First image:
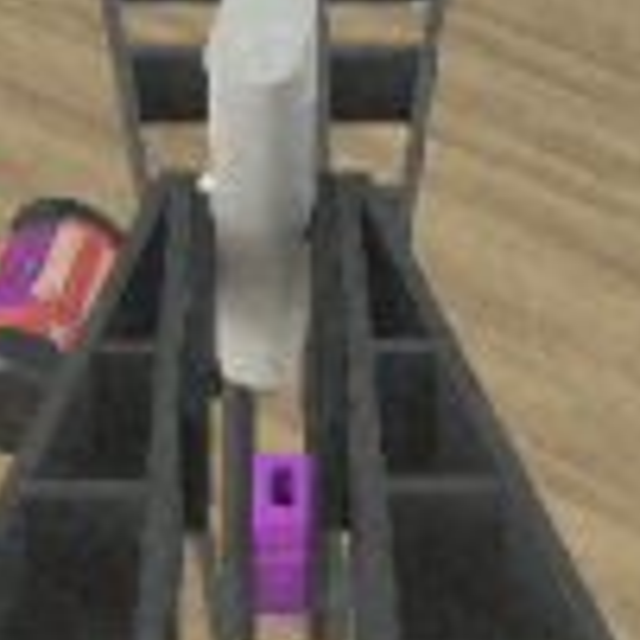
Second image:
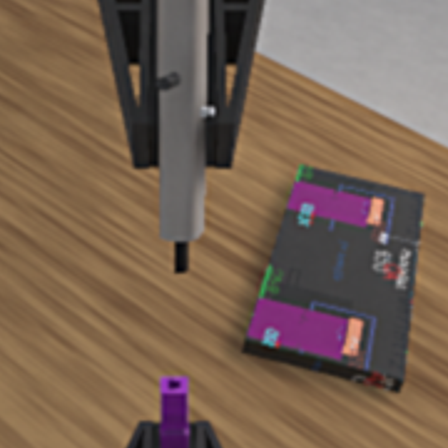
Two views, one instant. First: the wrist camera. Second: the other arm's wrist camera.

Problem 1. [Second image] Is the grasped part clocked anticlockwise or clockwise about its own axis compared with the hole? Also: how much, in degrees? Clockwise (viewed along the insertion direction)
Hard to tell from this view: probably between 31° clockwise and 7° anticlockwise. A closer look or another angle would help.
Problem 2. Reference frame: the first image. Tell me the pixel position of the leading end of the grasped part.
(265, 374)
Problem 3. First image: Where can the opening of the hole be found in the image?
(281, 486)
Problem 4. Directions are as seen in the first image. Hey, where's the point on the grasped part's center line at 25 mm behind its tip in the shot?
(264, 223)
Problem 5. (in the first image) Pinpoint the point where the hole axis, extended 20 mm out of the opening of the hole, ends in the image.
(281, 388)
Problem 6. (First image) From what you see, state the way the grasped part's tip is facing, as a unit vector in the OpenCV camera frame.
[-0.01, 0.53, 0.85]
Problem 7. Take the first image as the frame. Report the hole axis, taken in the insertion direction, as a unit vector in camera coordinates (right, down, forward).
[-0.01, 0.53, 0.85]
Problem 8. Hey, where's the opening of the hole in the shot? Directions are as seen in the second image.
(174, 384)
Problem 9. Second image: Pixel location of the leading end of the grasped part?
(182, 270)
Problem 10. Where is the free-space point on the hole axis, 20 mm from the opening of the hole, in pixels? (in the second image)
(174, 284)
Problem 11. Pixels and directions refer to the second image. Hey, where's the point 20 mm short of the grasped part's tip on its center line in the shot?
(182, 157)
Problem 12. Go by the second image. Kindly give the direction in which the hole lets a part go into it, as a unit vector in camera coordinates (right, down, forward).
[0.00, 0.88, 0.47]
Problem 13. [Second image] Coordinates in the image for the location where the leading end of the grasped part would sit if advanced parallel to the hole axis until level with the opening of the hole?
(181, 384)
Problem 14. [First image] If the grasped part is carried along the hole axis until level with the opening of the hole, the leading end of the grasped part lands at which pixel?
(266, 486)
